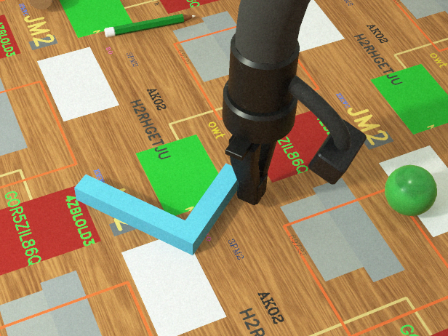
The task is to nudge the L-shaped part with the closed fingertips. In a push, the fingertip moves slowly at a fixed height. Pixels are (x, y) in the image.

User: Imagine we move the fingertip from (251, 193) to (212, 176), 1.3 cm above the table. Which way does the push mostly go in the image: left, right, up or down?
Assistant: left

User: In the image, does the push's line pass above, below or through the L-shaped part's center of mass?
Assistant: Above it

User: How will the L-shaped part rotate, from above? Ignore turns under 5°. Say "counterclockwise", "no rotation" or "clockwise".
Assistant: counterclockwise
